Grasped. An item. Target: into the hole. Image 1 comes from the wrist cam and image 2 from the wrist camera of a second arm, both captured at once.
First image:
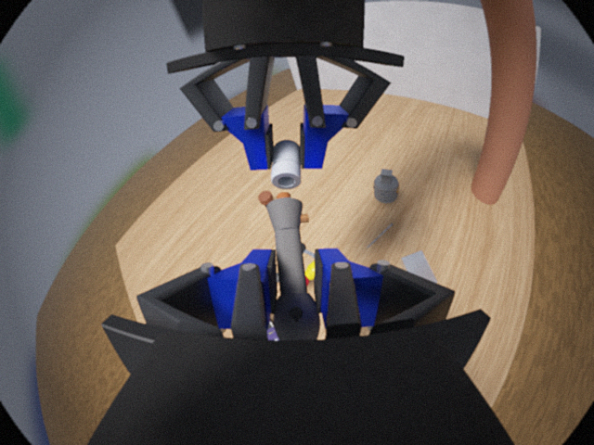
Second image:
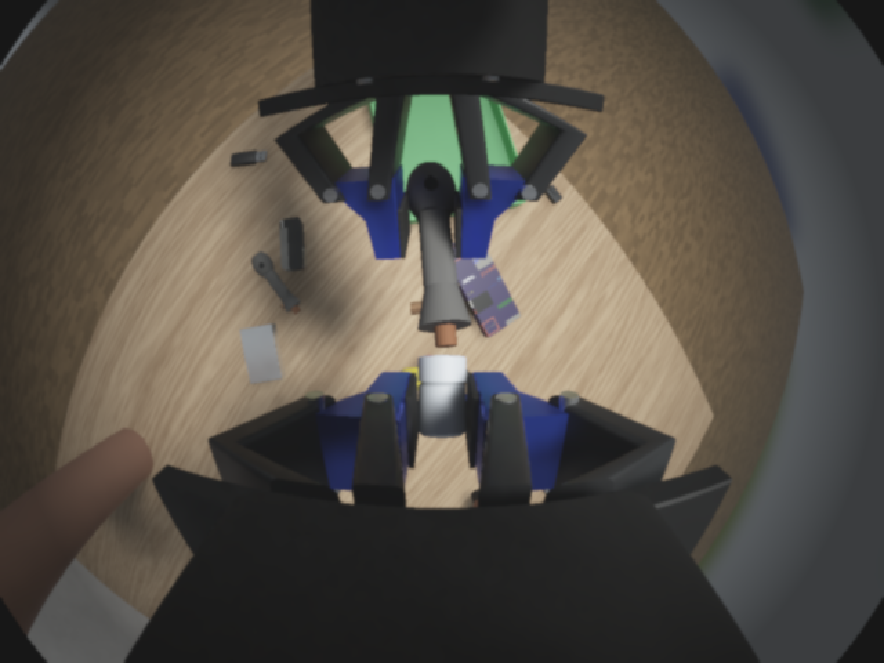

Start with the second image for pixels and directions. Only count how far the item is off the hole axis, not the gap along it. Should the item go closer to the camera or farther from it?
Closer
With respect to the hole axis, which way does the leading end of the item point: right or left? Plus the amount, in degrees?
5° right
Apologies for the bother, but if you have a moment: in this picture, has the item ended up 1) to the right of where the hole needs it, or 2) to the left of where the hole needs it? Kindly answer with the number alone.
1
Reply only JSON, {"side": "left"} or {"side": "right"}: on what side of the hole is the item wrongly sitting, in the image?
{"side": "right"}
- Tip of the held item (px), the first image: x=283, y=195
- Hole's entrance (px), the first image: x=286, y=181
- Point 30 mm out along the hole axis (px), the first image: x=285, y=238
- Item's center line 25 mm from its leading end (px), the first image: x=288, y=241
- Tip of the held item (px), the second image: x=446, y=346
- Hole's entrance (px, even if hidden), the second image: x=441, y=357
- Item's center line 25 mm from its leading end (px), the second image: x=439, y=275
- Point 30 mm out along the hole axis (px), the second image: x=441, y=265
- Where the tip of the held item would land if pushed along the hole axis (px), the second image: x=446, y=358
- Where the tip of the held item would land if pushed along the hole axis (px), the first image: x=283, y=188
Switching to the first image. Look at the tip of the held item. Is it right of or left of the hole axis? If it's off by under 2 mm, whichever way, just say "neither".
neither
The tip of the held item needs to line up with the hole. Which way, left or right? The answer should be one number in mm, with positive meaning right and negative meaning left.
1.2
